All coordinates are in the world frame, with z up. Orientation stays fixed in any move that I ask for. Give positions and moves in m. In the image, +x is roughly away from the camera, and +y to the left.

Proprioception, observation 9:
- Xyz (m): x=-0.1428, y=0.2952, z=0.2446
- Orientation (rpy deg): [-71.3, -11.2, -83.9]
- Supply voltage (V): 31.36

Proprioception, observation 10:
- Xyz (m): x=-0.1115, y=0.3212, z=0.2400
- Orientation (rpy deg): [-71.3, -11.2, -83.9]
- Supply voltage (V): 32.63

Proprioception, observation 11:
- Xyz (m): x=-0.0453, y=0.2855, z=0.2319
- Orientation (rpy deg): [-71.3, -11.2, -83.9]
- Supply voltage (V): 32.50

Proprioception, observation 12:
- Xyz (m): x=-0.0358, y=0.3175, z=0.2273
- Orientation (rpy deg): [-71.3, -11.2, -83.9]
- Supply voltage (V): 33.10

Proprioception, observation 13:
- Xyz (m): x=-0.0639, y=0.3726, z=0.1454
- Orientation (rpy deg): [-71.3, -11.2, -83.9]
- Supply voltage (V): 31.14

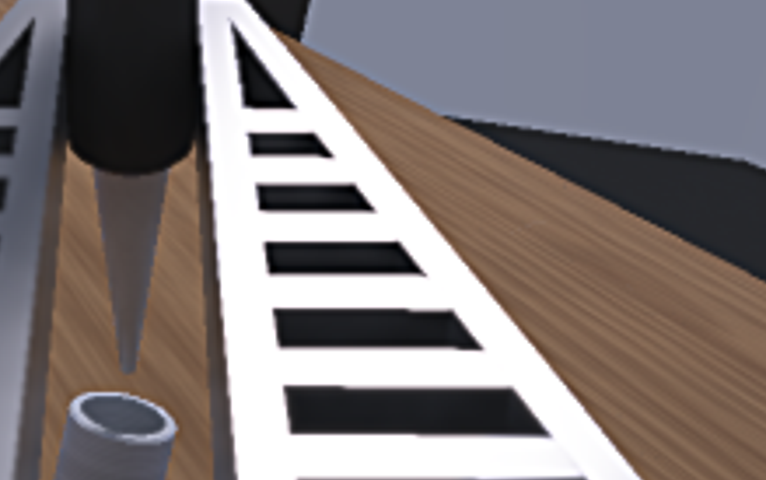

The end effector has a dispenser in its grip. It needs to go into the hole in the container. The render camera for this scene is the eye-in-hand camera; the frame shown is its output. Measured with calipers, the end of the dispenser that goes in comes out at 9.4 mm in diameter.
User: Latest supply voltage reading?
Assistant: 31.14 V
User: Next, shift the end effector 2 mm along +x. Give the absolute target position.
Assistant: x=-0.0619, y=0.3726, z=0.1454
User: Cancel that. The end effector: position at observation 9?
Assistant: x=-0.1428, y=0.2952, z=0.2446
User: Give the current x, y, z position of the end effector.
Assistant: x=-0.0639, y=0.3726, z=0.1454
